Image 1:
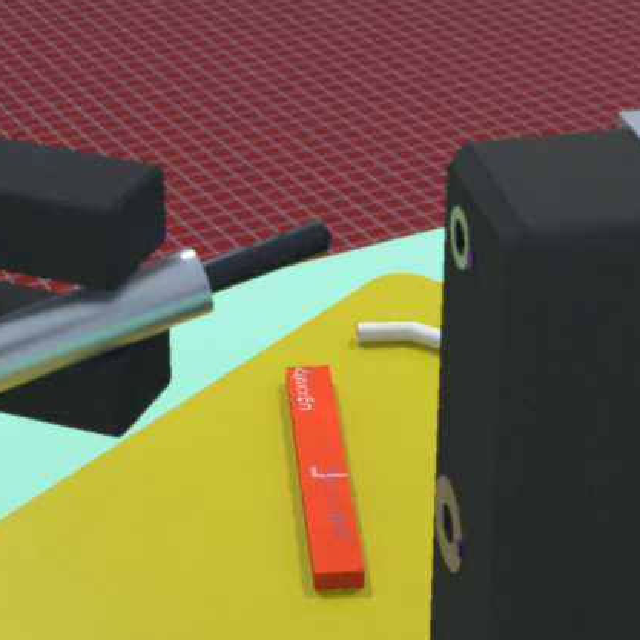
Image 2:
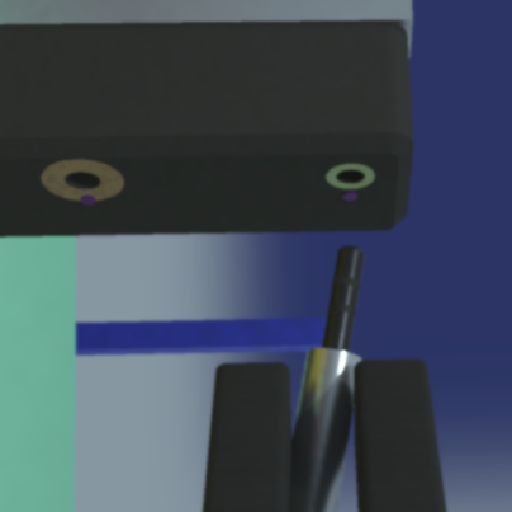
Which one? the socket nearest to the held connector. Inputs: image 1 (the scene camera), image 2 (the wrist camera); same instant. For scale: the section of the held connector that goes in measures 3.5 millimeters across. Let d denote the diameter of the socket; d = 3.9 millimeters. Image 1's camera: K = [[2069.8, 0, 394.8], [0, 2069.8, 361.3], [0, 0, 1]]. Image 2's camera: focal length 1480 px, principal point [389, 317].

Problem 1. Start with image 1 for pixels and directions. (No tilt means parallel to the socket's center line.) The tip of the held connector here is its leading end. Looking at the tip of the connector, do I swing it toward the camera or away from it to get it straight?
Toward
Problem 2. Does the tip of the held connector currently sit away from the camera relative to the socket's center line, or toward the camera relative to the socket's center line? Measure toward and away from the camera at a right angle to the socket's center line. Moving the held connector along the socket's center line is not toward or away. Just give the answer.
Away
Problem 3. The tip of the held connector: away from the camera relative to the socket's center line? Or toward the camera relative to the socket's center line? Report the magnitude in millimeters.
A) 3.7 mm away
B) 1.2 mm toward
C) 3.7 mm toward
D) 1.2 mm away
A
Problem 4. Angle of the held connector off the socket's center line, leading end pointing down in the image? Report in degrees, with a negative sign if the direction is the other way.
-14
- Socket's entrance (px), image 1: [459, 237]
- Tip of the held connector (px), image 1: [326, 233]
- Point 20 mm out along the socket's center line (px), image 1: [266, 256]
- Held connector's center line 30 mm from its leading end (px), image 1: [49, 335]
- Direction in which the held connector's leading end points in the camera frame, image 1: [0.89, -0.35, 0.28]
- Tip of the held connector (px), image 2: [351, 249]
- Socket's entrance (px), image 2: [350, 176]
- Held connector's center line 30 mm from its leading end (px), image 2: [313, 482]
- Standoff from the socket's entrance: 13.0 mm
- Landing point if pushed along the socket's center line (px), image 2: [349, 160]
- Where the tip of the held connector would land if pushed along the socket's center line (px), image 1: [449, 222]
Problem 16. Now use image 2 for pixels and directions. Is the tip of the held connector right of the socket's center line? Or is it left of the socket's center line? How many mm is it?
Left, 0.1 mm
